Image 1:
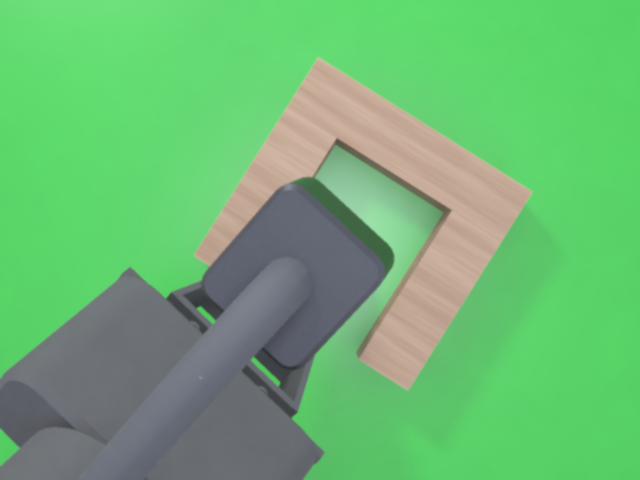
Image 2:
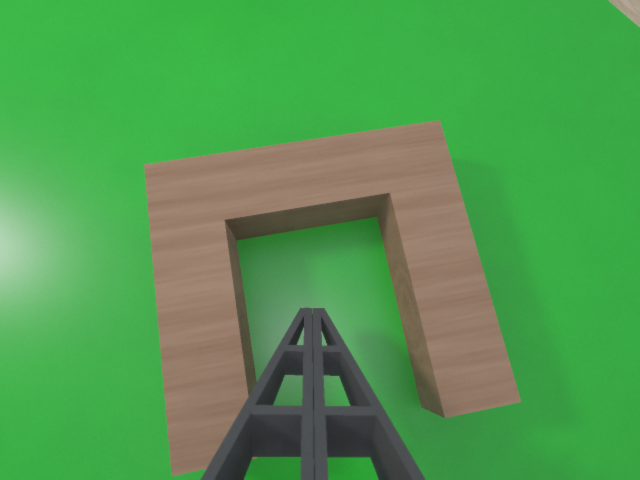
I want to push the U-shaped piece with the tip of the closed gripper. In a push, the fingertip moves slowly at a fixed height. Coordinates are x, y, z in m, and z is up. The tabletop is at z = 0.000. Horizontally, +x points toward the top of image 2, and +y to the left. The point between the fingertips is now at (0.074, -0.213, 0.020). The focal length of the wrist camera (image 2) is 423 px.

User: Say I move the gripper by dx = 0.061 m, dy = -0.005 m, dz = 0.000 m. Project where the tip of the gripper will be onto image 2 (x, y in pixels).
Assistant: (325, 157)

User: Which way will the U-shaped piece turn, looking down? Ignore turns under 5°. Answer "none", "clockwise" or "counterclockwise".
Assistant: none

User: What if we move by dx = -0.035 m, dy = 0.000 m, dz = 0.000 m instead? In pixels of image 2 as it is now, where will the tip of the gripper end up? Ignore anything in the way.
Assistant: (311, 417)

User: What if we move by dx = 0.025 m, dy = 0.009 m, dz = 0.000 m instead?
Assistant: (287, 245)
